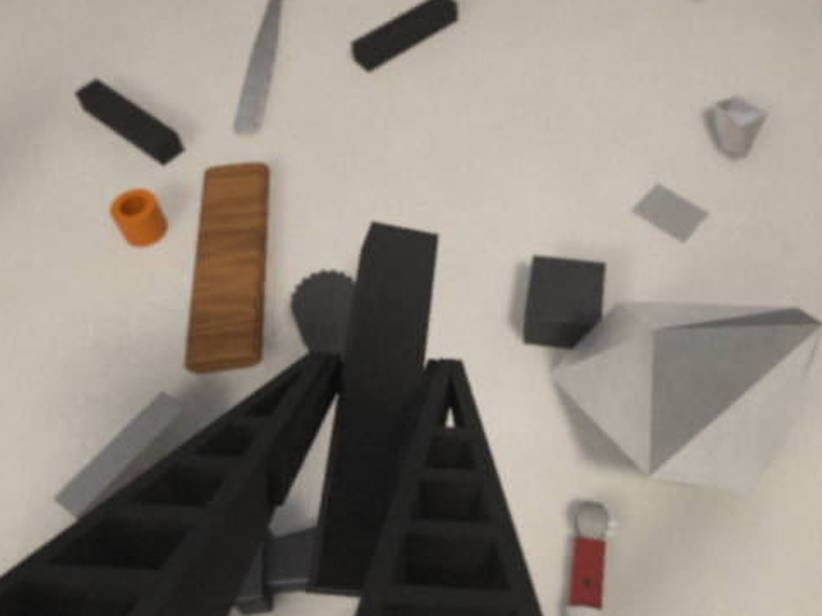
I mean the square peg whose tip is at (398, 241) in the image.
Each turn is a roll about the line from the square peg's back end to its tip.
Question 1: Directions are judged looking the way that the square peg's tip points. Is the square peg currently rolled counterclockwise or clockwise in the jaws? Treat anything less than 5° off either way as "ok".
clockwise
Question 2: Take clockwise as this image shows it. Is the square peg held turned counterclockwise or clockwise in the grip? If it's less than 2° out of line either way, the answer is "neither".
clockwise
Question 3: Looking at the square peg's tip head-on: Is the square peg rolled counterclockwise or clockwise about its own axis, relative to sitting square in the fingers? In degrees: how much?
counterclockwise, 19°
